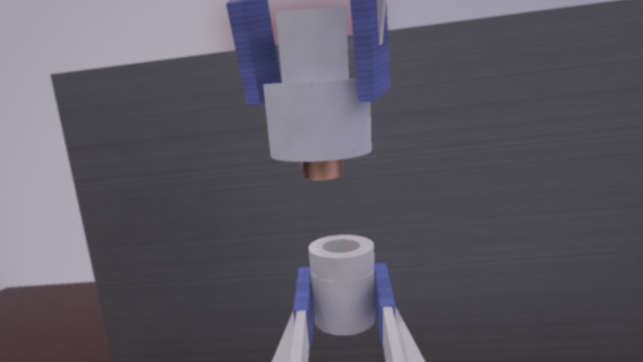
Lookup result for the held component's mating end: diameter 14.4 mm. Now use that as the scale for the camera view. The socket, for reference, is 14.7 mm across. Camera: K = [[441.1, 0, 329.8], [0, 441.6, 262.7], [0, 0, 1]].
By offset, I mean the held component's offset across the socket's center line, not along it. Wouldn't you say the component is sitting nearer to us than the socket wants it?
Yes
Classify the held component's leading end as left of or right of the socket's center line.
Left
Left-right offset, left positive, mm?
5.4 mm
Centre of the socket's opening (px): (341, 245)
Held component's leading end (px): (322, 175)
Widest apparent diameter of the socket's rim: 38 px
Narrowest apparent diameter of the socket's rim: 13 px
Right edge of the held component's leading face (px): (341, 174)
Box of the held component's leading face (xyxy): [303, 171, 341, 179]
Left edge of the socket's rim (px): (322, 246)
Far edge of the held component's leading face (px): (322, 171)
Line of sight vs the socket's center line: 69°
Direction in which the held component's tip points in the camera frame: [0.05, 0.92, 0.39]
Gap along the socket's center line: 28.4 mm
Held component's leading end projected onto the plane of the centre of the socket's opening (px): (327, 251)
